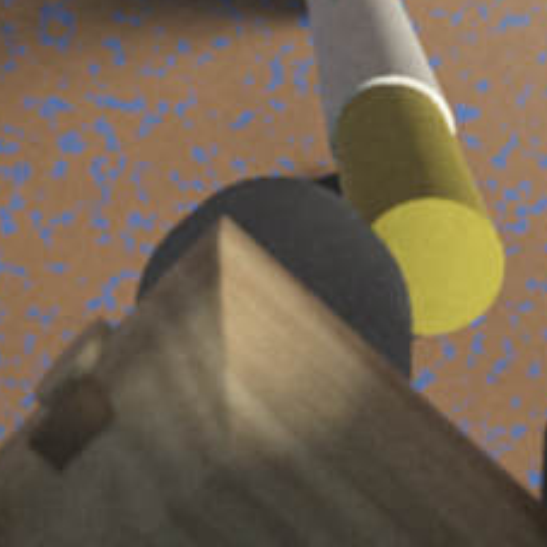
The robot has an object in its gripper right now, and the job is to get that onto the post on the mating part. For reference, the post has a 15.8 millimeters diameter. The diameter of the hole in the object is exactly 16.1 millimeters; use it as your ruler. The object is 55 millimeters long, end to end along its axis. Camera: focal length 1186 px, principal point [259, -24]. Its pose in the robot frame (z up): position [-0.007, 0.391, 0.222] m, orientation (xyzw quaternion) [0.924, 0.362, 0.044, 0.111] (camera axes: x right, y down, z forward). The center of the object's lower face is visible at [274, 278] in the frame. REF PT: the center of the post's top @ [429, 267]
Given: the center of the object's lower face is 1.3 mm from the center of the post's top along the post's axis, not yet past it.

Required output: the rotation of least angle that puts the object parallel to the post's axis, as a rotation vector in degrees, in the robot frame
[3, 5, 0]

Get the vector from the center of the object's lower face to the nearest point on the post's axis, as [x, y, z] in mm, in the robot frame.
[11.7, 11.6, 0.0]

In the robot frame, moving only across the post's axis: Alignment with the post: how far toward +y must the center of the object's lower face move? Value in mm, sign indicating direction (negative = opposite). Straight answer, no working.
11.6

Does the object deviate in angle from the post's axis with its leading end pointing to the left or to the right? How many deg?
1° right

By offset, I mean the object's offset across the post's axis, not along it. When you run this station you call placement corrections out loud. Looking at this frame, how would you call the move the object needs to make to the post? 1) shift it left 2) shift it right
2

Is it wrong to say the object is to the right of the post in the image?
Yes

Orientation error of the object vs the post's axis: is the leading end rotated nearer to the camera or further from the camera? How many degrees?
6° further

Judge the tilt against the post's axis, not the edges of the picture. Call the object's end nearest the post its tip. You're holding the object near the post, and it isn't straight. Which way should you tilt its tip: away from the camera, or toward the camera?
toward

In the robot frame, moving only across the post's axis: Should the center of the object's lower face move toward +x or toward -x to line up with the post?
+x
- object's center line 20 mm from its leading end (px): [270, 366]
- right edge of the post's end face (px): [503, 256]
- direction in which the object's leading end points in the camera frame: [0.03, -0.14, 0.99]
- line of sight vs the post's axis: 28°
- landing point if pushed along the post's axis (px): [274, 272]
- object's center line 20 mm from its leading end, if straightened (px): [277, 386]
